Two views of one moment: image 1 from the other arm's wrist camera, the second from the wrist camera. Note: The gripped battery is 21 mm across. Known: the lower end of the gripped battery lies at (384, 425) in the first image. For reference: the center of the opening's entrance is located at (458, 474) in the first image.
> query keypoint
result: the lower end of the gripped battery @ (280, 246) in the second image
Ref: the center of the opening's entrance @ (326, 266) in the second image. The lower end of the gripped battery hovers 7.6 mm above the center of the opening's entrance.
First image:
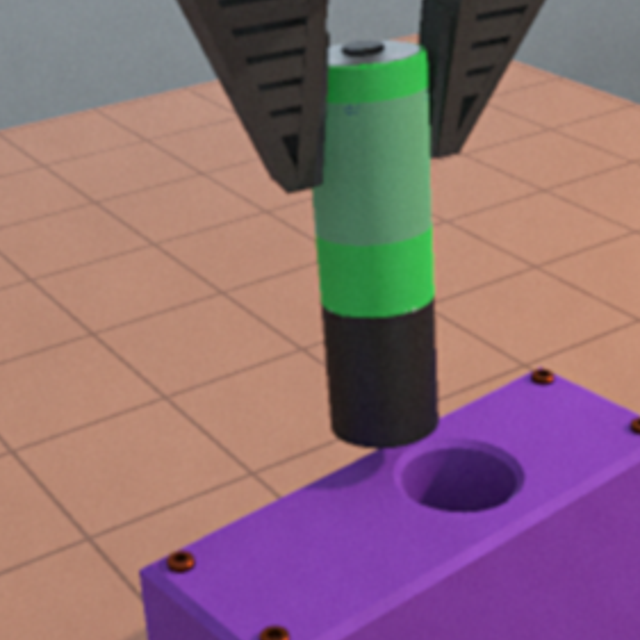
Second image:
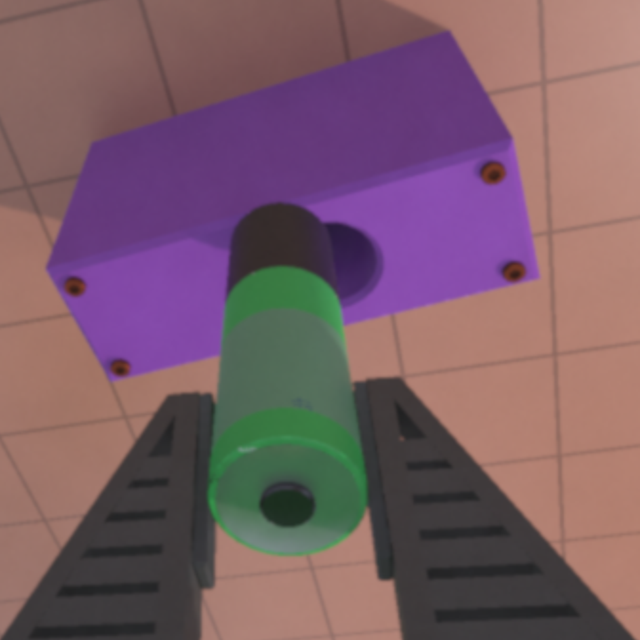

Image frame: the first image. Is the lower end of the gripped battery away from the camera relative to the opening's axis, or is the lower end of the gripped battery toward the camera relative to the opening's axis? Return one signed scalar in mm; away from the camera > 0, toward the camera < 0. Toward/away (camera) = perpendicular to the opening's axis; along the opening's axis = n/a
5
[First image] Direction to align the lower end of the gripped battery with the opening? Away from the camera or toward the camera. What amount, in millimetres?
Toward, 5 mm
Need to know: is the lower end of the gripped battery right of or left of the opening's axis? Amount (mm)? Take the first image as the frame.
Left, 14 mm
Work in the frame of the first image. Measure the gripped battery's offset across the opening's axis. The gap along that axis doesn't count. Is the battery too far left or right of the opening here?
left
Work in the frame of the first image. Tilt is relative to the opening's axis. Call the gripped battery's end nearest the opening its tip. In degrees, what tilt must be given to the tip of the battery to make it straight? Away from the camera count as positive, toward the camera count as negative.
+6°
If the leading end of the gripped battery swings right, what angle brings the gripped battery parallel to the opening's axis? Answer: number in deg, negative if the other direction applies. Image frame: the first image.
-4
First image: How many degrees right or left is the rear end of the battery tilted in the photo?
4° left.
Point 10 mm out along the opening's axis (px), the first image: (460, 430)
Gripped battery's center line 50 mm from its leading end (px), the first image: (369, 170)
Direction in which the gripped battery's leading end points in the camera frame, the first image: [0.08, 0.88, 0.47]
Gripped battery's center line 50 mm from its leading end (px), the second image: (284, 402)
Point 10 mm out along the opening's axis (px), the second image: (330, 294)
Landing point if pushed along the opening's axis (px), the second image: (279, 226)
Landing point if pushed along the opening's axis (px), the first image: (384, 457)
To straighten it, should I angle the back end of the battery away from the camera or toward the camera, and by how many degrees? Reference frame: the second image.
Away from the camera, 7 degrees
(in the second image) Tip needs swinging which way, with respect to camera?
Toward the camera.
